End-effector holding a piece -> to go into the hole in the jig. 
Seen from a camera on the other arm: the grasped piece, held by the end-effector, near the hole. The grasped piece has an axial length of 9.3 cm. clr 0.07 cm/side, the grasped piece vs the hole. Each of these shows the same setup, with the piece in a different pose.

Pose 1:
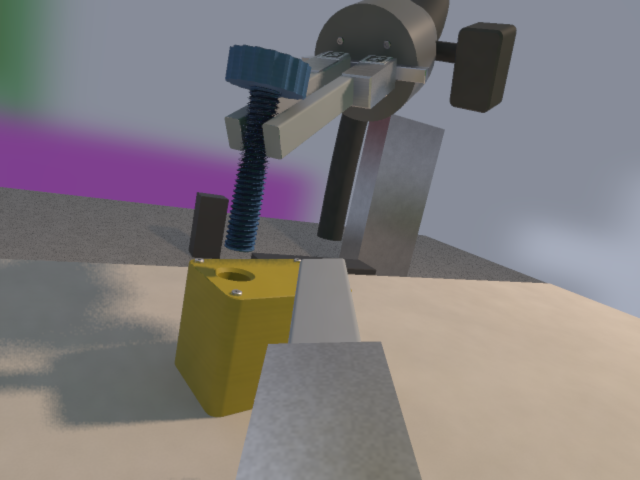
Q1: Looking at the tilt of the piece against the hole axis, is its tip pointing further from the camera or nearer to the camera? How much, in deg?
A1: 0°
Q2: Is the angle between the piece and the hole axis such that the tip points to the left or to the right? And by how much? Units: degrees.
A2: 0°

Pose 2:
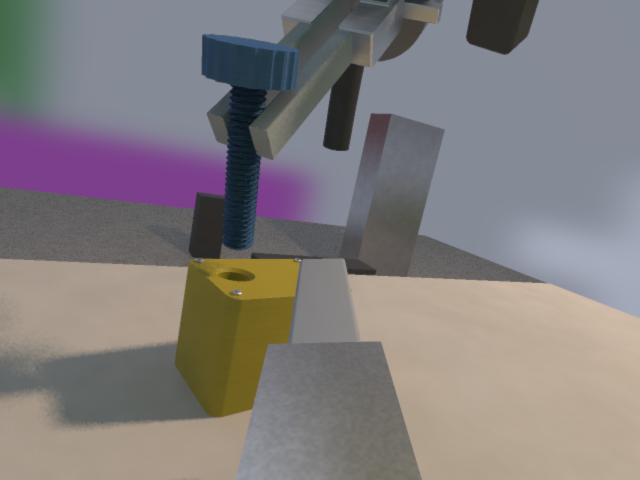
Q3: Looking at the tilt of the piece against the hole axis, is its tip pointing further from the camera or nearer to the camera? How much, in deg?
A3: 17° further
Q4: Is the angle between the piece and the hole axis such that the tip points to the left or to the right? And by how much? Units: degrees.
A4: 4° right
